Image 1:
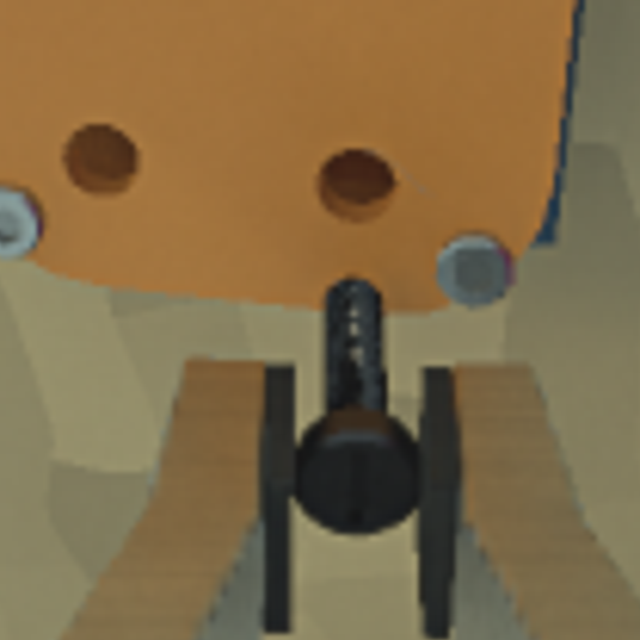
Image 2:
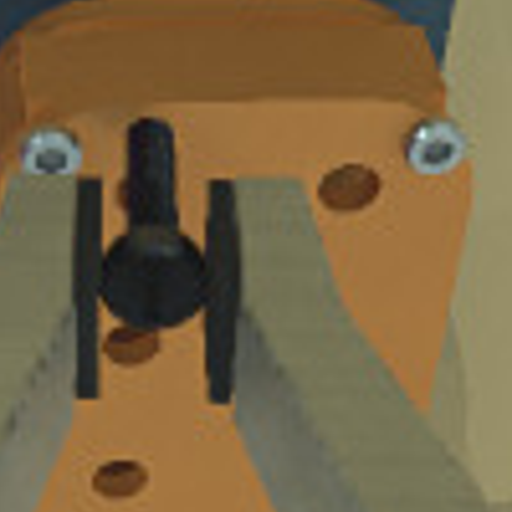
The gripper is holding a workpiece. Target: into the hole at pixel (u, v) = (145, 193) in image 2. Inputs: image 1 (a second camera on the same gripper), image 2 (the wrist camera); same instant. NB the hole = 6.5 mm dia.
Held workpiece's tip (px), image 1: (352, 301)
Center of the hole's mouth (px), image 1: (356, 186)
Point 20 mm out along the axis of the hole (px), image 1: (329, 293)
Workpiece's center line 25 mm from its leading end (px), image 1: (357, 480)
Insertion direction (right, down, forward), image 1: [0.19, -0.45, 0.87]
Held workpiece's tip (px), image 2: (149, 136)
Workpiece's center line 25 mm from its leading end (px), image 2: (153, 285)
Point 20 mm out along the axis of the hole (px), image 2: (172, 324)
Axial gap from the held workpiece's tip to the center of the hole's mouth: 2.5 mm
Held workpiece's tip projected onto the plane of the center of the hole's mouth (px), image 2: (146, 122)
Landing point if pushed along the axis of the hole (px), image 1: (355, 288)
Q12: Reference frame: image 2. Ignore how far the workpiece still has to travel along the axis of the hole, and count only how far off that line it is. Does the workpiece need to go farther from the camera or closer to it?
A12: Farther from the camera, by 9.0 mm.
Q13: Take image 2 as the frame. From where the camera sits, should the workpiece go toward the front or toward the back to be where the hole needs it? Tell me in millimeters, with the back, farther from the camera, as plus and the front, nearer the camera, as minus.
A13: +9.0 mm
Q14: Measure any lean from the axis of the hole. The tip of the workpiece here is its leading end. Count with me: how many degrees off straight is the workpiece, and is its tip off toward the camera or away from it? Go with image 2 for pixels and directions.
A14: 7 degrees, away from the camera.
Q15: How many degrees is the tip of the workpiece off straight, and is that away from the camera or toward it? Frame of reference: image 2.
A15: 7°, away from the camera
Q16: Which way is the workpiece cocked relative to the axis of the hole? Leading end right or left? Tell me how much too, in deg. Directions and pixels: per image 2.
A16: Right, 6°
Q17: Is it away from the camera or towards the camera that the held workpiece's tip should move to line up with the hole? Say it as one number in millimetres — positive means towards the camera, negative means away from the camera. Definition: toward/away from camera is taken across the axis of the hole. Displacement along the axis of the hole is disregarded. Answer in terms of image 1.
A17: 8.9
